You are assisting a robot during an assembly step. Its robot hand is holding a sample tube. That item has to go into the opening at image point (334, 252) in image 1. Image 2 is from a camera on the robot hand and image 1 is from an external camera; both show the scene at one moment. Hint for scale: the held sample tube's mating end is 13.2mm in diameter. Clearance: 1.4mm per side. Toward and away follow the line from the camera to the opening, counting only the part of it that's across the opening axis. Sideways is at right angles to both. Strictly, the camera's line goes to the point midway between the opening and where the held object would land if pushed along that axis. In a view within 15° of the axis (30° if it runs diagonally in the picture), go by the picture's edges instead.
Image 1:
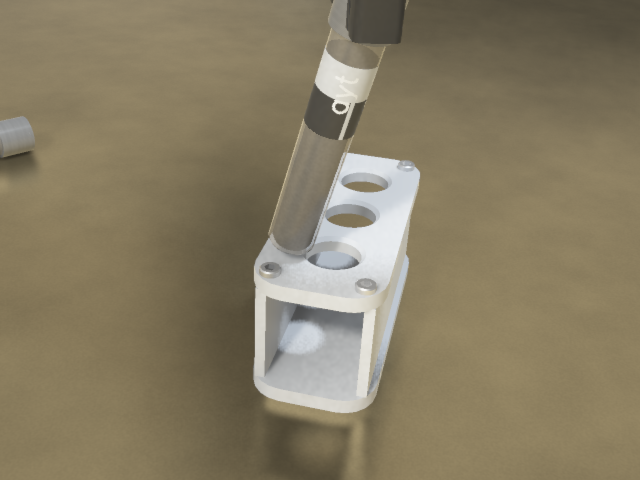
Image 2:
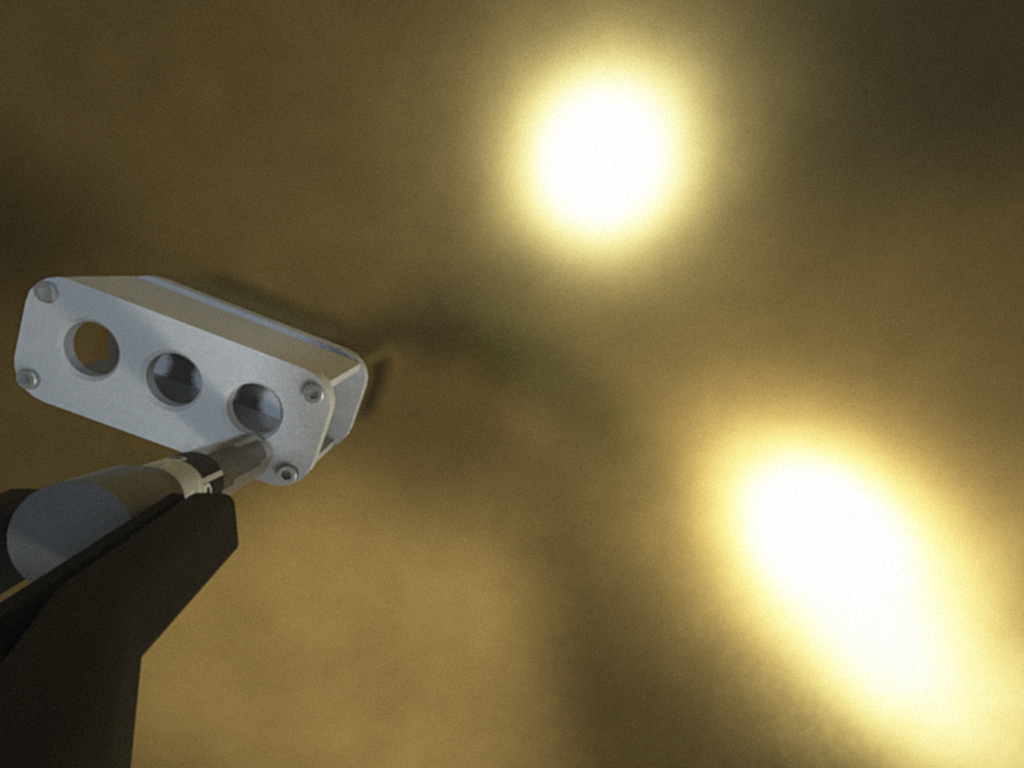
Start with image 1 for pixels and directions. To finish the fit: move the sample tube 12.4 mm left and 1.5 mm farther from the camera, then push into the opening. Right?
Not yet. That move goes the wrong way. Swing the sample tube's rear end 13 degrees left and 9 degrees farther from the camera, pivoting on its leading end. Move the sample tube 12.4 mm right and 1.5 mm farther from the camera. Then guide it straight in.
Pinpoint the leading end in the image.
[290, 240]
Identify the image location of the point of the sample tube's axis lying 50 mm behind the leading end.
[341, 87]
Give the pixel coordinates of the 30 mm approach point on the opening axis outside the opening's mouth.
[340, 155]
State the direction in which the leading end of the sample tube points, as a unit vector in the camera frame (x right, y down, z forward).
[-0.27, 0.73, 0.62]
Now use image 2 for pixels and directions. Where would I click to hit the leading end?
[247, 456]
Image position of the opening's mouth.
[251, 410]
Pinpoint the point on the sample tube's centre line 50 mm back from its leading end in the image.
[168, 492]
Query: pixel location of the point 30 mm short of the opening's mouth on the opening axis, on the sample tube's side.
[189, 443]
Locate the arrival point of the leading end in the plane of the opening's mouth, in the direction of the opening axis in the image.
[254, 451]
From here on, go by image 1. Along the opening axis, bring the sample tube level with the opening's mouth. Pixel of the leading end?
[290, 252]
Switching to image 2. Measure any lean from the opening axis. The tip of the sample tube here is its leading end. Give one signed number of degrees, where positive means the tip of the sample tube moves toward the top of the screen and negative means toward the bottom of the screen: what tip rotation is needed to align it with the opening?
4
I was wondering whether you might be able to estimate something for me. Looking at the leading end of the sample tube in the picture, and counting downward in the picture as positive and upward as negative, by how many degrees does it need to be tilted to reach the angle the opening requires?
-4°
